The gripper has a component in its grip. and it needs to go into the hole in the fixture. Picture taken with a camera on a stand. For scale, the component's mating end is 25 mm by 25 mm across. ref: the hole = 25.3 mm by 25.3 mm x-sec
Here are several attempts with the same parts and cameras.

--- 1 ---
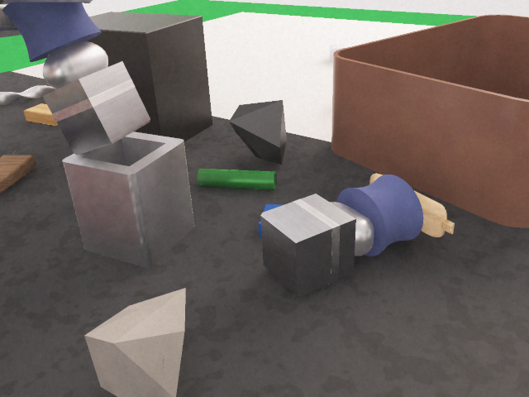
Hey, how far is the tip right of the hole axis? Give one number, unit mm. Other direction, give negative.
-4
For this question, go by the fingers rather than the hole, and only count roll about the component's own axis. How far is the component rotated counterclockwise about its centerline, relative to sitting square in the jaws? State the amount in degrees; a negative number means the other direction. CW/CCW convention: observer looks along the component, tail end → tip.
0

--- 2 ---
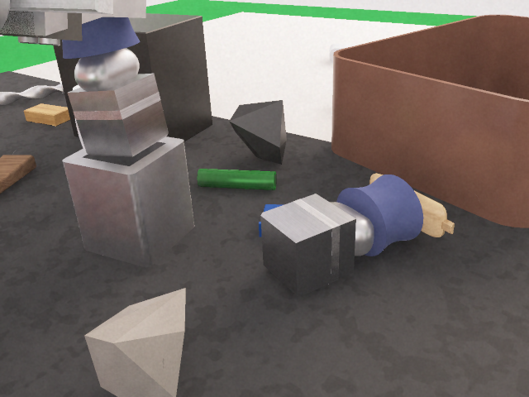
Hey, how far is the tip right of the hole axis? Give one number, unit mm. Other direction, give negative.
2
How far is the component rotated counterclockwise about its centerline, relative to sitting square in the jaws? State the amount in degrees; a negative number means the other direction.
0

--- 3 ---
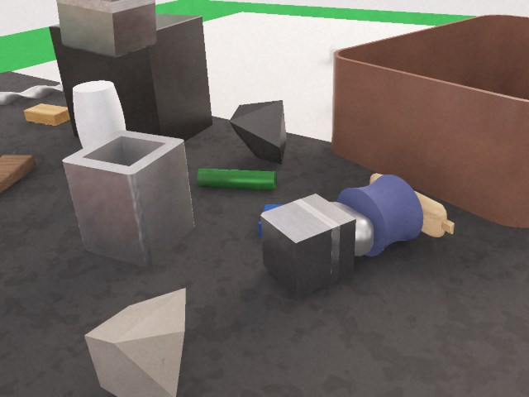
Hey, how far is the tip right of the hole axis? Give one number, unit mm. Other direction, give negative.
2

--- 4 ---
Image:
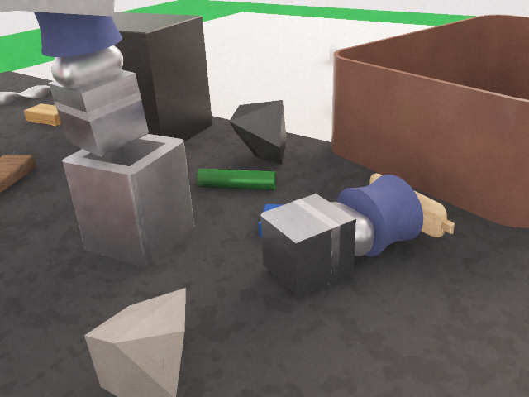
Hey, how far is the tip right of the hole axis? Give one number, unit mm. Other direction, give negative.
-6

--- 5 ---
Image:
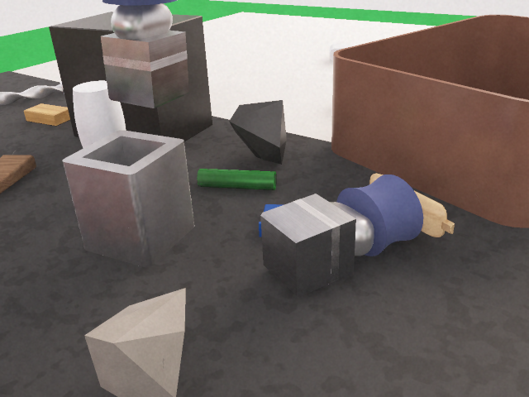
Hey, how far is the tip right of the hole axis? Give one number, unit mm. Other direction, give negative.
14

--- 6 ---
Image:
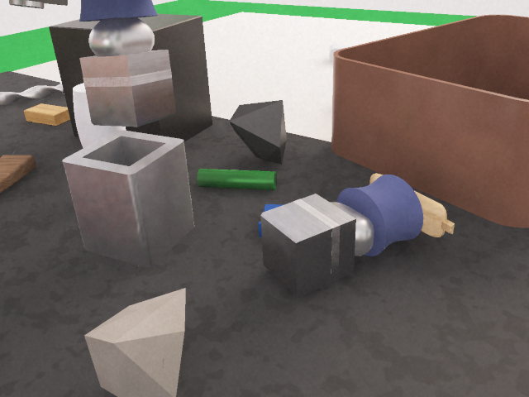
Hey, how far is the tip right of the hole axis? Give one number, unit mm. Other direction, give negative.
6
